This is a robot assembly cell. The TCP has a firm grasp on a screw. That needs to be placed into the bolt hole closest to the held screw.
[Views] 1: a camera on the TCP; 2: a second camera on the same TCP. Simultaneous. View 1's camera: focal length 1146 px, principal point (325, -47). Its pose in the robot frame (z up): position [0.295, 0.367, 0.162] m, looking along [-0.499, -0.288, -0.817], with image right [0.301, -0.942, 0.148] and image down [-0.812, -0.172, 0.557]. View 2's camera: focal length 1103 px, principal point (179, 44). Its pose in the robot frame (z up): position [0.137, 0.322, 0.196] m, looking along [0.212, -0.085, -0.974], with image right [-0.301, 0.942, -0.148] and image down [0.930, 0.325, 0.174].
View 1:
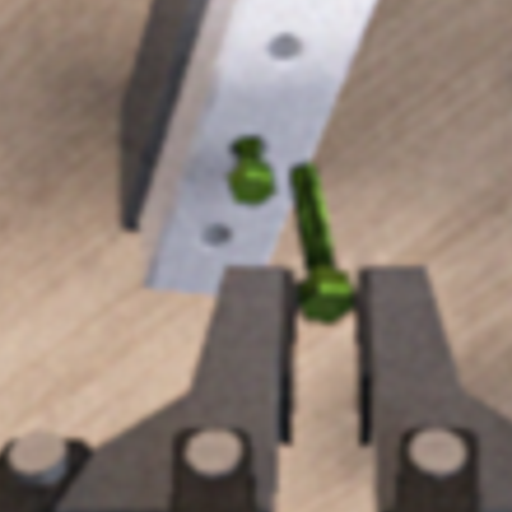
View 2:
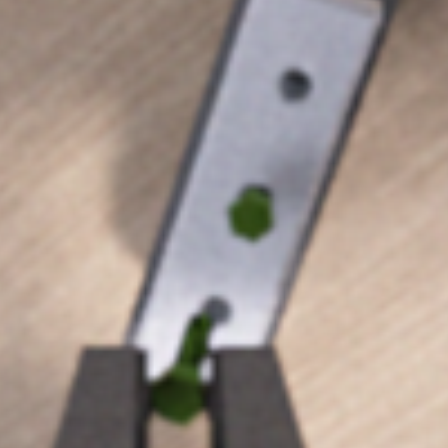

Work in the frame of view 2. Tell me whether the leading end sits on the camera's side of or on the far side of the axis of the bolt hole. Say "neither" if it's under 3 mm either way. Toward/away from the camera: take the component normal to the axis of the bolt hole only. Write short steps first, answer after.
View 2: leading end at (200, 324), bolt hole at (216, 312)
View 1: leading end at (302, 172), bolt hole at (284, 50)
Let g be the gap along the axis, d the offset away from view 2's camera, and s the offset to the right in view 2
s ≈ -1.6 mm
In view 2 it looks 2.2 mm out along the axis: 0.42 g + 0.91 d + 0.01 s = 2.2
In view 1 it looks 15.2 mm out along the axis: 0.64 g - 0.72 d - 0.29 s = 15.2
Solving: g = 17.0 mm, d = -5.4 mm
=> Camera's side
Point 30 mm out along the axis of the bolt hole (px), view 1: (316, 218)
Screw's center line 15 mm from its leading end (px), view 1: (320, 266)
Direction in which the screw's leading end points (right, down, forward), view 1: [-0.15, -0.56, 0.82]
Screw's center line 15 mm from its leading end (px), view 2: (184, 377)
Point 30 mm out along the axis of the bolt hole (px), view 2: (188, 412)
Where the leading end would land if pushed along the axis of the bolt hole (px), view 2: (215, 275)
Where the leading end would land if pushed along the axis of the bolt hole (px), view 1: (286, 82)
